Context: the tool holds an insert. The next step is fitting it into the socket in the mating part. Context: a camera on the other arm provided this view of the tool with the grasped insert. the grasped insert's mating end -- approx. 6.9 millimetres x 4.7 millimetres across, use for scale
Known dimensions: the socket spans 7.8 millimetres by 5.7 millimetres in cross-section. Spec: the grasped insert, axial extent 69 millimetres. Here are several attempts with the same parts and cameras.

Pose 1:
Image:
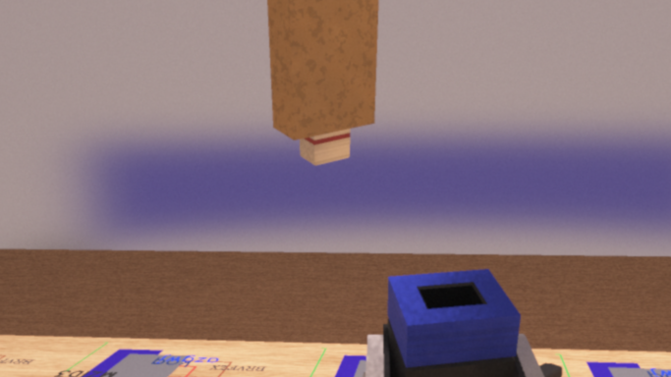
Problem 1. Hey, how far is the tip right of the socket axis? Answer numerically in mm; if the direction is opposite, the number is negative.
-19.6
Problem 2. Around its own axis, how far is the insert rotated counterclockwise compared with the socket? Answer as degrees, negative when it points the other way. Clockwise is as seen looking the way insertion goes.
26
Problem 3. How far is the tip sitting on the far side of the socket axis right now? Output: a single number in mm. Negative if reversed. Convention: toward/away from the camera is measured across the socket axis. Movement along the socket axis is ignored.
25.8
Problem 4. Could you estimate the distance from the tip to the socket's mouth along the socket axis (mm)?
11.5 mm

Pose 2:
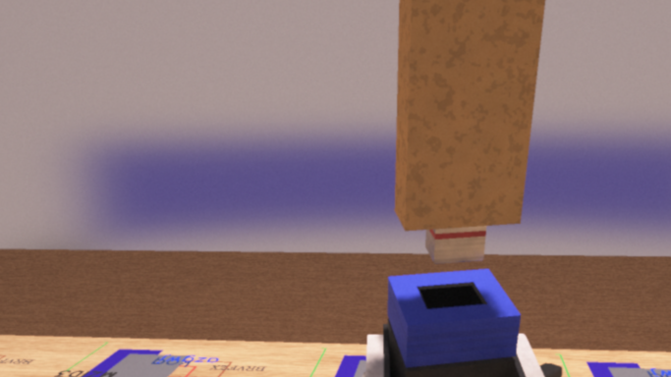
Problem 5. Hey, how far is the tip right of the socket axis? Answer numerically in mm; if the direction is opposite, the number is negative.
0.0
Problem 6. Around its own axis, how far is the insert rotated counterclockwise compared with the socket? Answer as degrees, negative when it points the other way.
0
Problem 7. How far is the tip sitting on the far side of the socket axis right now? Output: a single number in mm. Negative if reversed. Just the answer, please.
0.0
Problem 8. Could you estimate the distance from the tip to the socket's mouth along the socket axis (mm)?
6.3 mm

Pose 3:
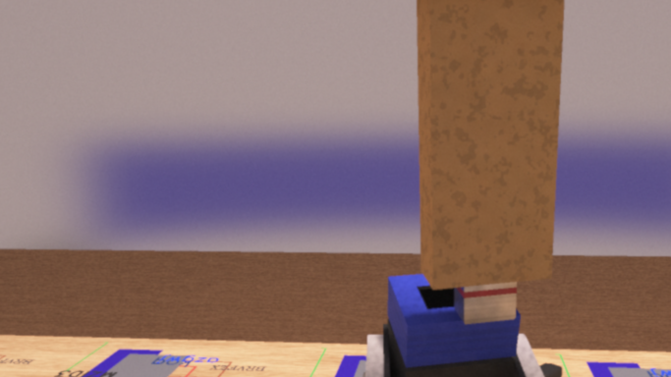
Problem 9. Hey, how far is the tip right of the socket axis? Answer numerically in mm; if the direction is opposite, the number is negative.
4.6
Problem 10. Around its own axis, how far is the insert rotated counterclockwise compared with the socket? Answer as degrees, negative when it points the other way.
-1
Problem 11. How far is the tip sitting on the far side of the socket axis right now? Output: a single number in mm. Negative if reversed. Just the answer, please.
-5.4
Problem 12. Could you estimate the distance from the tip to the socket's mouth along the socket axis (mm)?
0.5 mm

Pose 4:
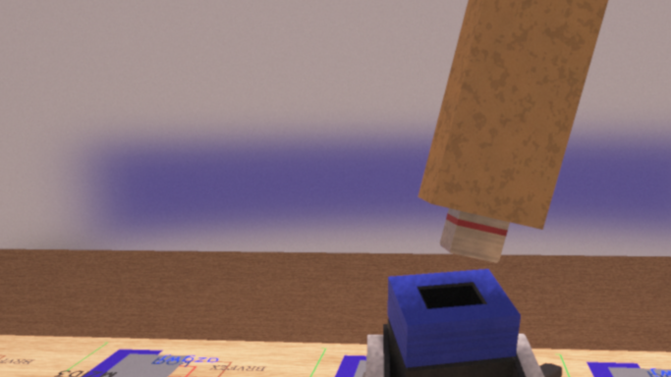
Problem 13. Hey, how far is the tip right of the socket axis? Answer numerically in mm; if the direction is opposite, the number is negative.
1.9
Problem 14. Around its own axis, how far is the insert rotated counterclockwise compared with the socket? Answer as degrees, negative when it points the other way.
-1
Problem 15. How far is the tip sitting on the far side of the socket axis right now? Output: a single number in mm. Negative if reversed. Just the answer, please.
-2.4
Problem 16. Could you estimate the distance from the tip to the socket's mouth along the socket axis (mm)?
7.7 mm

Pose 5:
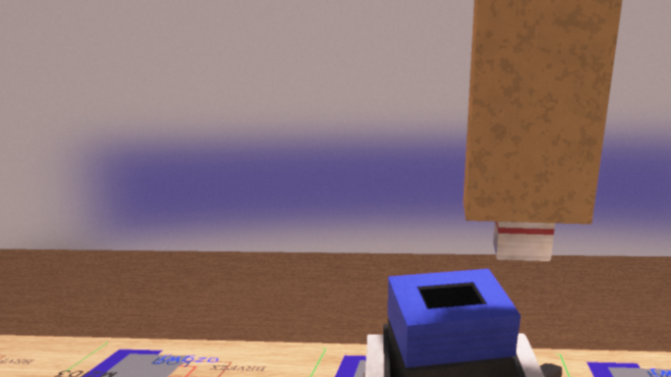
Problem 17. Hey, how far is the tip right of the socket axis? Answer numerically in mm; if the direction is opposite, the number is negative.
8.8
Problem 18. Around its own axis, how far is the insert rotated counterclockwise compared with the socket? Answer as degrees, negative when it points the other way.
-14
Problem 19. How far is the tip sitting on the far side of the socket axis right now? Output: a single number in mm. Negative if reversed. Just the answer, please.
-1.5
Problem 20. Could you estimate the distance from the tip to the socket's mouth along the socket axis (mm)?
8.2 mm

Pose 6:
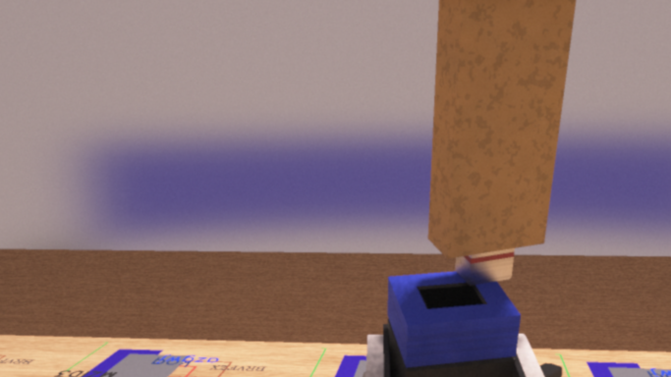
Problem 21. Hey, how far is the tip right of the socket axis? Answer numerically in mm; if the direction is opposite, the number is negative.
4.3
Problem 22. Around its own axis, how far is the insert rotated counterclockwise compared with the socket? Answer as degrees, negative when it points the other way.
9
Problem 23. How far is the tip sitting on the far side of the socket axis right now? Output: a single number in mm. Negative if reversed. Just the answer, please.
6.3
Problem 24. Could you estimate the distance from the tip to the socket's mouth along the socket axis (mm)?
0.2 mm

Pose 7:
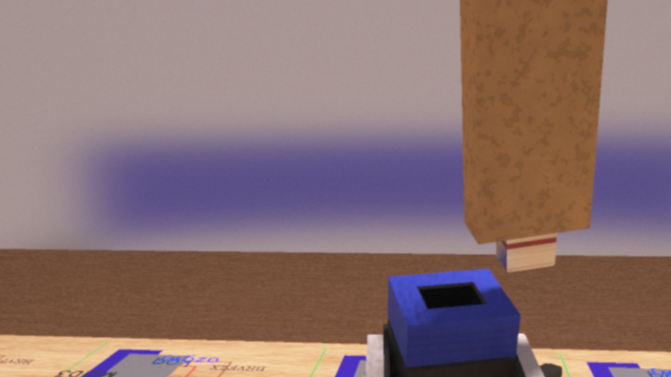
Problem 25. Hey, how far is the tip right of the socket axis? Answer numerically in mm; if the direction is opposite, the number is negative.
9.7
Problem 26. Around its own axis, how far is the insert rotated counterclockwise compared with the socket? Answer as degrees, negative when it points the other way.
-1
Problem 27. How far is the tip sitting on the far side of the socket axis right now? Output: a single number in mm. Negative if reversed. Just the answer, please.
3.5
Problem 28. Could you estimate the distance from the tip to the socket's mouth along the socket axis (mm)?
4.6 mm

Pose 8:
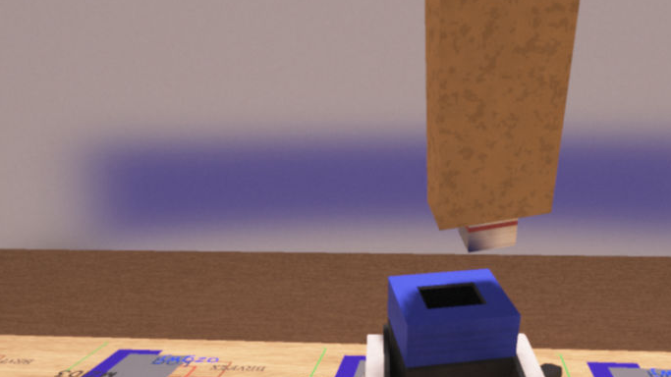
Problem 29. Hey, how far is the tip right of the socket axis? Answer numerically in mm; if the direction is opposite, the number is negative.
4.3
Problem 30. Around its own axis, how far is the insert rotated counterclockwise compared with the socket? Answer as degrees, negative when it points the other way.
0
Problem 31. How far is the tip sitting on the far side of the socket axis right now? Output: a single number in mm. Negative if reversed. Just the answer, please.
4.7
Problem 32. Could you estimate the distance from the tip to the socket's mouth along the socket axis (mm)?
6.8 mm
